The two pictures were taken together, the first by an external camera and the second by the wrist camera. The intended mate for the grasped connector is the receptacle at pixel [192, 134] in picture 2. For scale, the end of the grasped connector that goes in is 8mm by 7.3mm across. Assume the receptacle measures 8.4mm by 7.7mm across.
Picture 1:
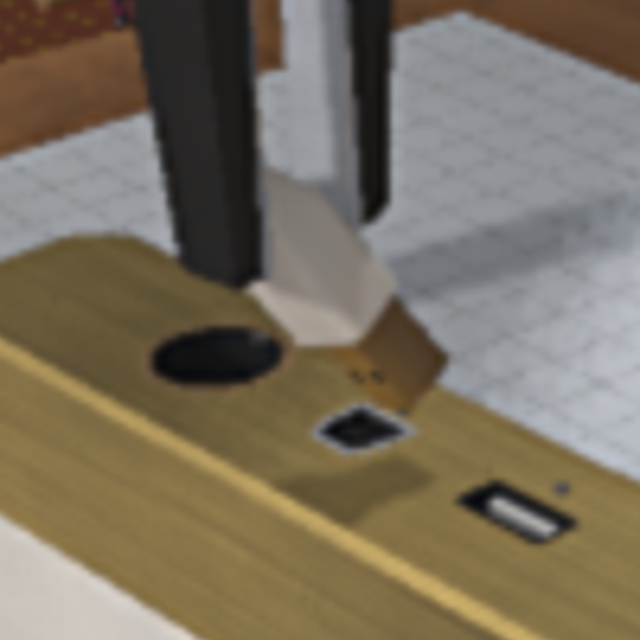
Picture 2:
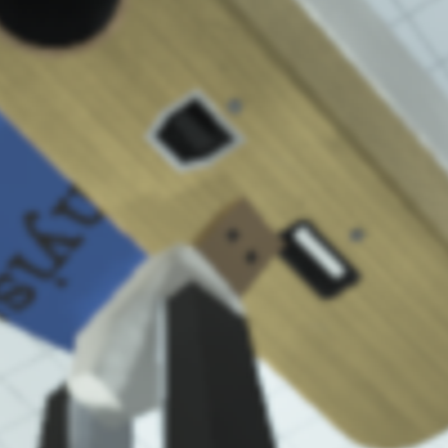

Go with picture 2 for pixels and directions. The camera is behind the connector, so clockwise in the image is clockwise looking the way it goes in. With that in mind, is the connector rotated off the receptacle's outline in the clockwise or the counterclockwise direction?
It's rotated off in the counterclockwise direction.
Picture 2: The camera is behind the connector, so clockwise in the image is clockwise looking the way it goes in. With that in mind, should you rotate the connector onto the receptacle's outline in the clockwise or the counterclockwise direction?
Rotate it in the clockwise direction.
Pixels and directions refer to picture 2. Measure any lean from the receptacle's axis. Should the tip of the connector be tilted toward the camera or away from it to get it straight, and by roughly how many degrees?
Away from the camera, 2°
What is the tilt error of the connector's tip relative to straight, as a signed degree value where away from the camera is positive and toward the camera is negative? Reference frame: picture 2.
-2°
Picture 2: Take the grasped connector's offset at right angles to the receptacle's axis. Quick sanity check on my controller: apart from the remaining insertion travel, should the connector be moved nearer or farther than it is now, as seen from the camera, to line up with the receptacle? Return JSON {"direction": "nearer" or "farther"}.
{"direction": "nearer"}
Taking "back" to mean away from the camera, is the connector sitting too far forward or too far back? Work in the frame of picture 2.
too far back
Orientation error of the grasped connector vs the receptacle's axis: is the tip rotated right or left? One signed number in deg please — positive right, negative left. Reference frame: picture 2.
34
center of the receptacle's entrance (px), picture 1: [359, 430]
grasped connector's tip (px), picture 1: [413, 386]
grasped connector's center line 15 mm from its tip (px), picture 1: [333, 295]
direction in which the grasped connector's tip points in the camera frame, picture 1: [0.58, 0.68, 0.45]
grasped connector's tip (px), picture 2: [247, 227]
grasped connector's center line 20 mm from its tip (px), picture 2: [160, 329]
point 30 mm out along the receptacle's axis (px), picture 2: [204, 287]
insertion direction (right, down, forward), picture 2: [0.02, -0.40, 0.92]
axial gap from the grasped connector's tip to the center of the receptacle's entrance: 9.3 mm
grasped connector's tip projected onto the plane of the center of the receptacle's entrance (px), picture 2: [241, 183]
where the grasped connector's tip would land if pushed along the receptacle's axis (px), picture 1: [417, 459]
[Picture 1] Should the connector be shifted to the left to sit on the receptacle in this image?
Yes
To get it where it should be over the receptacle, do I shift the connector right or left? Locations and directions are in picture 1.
left
